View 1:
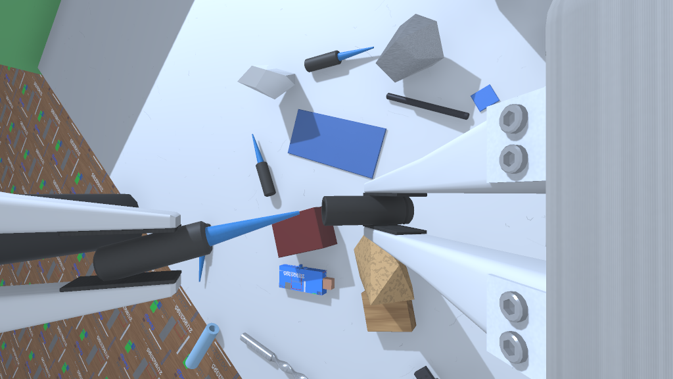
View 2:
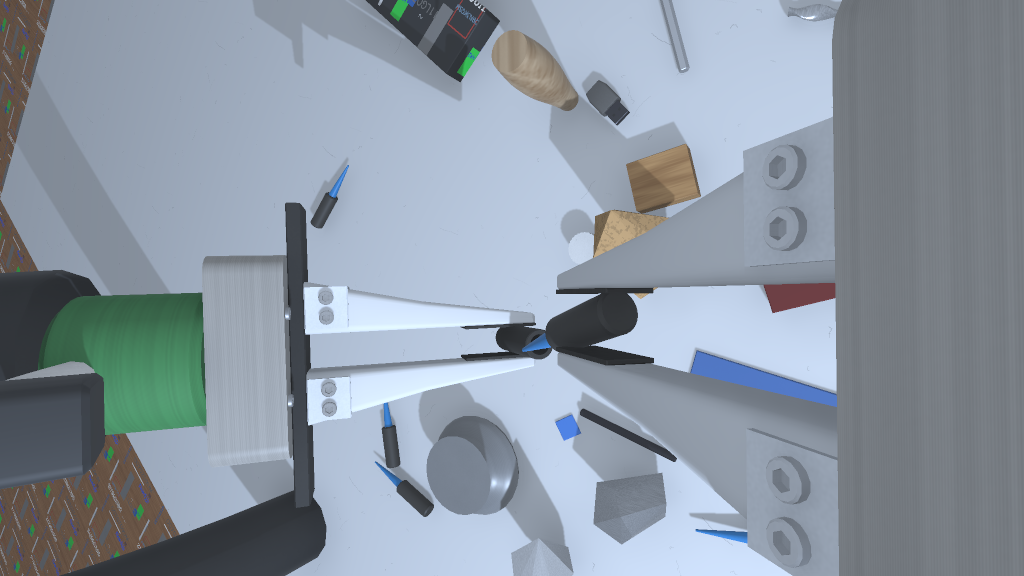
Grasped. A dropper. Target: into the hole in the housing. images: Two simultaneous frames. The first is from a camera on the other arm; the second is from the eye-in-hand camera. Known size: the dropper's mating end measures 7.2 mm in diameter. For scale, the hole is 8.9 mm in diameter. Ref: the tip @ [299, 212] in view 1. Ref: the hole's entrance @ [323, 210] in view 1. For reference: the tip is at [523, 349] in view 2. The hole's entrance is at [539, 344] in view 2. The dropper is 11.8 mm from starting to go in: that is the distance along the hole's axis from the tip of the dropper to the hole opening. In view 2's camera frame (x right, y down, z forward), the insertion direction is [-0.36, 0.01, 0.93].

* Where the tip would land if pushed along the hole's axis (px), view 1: [329, 212]
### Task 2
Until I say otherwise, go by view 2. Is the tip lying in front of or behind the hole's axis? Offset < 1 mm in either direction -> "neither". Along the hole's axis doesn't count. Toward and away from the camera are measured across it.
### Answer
In front
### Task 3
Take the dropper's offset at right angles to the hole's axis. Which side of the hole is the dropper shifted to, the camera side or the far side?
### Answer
The camera side, 11.7 mm.
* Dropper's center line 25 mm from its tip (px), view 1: [234, 229]
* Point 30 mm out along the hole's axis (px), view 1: [252, 211]
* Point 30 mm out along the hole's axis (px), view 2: [573, 352]
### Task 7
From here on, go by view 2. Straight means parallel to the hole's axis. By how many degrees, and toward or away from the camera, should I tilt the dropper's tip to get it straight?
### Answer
4 degrees, toward the camera.
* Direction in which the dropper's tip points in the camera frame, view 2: [-0.34, 0.26, 0.90]
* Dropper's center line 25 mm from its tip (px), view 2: [549, 339]
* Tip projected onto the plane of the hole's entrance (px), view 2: [512, 346]
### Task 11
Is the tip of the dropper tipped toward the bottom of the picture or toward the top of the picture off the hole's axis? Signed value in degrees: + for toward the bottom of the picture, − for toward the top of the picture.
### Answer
14
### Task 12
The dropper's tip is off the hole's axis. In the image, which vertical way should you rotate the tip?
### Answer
Up
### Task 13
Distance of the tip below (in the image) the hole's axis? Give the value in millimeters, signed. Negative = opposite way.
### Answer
3.7
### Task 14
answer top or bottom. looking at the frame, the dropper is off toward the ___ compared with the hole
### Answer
bottom
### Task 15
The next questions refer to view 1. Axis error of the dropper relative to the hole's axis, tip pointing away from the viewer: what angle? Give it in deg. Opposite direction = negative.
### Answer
-1
